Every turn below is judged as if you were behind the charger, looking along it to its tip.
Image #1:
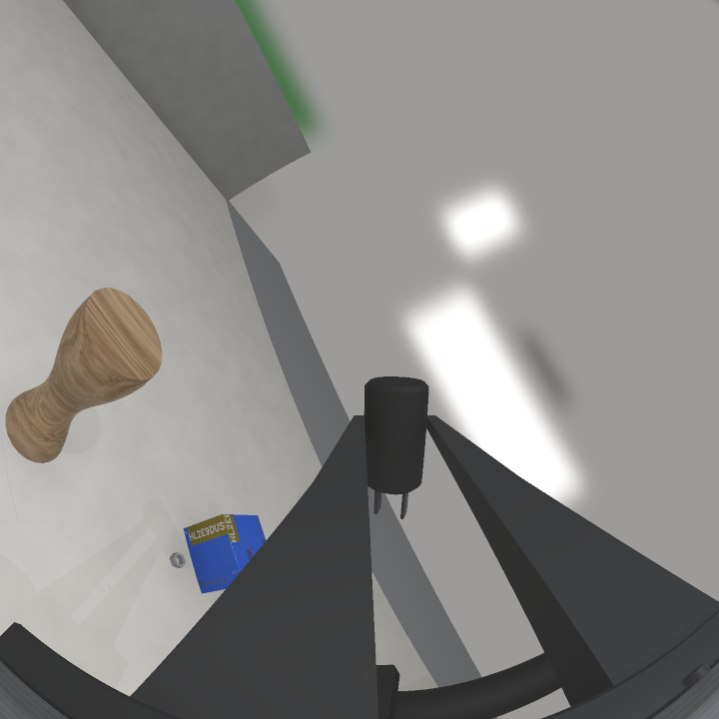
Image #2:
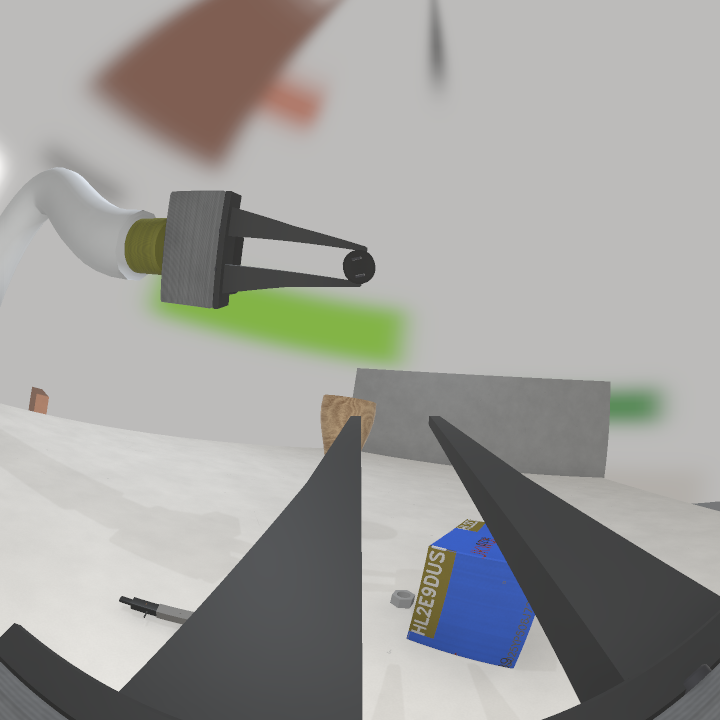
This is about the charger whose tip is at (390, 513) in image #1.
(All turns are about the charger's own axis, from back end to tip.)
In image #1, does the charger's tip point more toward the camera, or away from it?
away

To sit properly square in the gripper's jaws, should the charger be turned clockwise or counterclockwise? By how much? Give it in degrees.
21 deg counterclockwise

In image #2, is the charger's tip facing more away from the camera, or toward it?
toward
